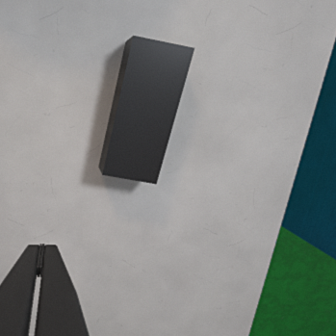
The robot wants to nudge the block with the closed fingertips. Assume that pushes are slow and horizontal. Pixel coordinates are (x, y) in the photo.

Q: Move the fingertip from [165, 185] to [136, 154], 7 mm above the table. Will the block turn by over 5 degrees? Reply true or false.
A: true
